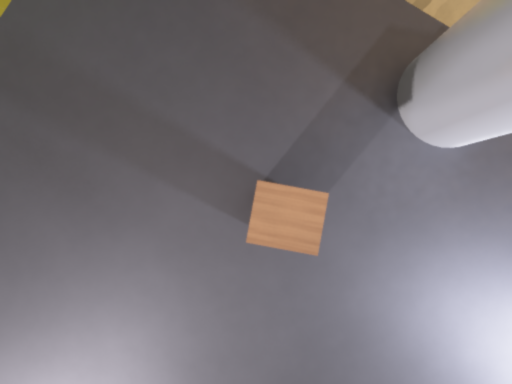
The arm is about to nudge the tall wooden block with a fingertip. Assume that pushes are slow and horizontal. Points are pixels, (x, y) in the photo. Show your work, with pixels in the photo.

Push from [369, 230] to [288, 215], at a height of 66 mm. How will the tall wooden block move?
Center of mass: [279, 213]
The push is 66 mm up, and the edge of the base is 17 mm past the center of mass.
Tipping takes table friction over about 0.3, and most tables have more.
Answer: It starts to tip over.
